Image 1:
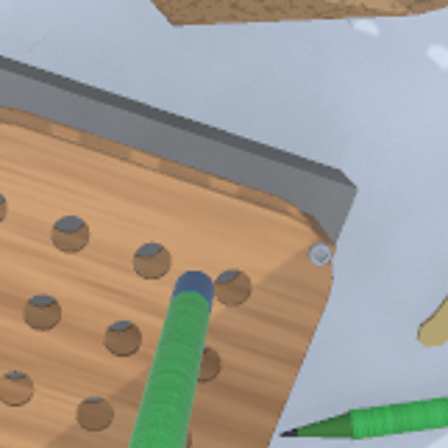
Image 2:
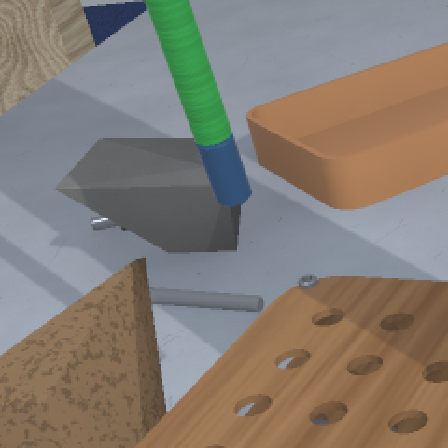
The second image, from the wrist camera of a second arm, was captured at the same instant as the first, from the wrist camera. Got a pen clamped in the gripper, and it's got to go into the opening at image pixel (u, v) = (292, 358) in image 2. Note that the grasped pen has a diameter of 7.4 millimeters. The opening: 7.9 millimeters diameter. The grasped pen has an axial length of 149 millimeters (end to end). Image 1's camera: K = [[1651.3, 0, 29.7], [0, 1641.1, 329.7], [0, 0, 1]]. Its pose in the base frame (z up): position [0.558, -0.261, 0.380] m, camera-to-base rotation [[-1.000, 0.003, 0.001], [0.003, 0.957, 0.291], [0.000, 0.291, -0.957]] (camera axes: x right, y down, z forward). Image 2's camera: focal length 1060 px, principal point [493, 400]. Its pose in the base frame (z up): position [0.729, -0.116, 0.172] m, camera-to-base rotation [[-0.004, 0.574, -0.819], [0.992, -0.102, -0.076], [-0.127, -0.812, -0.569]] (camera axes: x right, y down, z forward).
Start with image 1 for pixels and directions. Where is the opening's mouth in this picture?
[152, 261]
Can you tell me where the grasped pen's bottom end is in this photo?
[194, 288]
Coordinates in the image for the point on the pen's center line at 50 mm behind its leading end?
[173, 375]
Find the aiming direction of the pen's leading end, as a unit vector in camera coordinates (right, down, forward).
[0.16, -0.29, 0.94]
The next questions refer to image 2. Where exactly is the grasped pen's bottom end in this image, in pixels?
[235, 199]
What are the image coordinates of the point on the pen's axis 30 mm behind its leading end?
[188, 62]
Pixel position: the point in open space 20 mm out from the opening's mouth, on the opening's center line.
[270, 278]
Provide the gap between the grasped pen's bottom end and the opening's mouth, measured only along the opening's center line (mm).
36.1 mm
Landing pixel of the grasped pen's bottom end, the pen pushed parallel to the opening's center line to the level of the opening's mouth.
[278, 348]
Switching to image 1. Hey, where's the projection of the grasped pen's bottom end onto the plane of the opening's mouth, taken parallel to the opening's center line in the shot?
[177, 241]
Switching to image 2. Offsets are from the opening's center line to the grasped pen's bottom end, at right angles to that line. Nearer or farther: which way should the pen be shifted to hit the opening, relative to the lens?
Nearer
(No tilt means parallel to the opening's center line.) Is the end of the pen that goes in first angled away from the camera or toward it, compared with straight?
away
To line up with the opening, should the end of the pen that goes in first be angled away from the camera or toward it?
toward
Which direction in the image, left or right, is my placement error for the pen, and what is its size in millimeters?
Left, 2.4 mm
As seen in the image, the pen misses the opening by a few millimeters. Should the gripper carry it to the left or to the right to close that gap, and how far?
To the right, 2.4 mm
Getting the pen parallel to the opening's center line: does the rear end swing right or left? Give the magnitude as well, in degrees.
Right, 2°
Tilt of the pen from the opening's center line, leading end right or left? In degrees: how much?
Right, 2°
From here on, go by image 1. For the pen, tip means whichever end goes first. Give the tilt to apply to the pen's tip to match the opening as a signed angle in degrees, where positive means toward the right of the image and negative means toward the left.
-9°
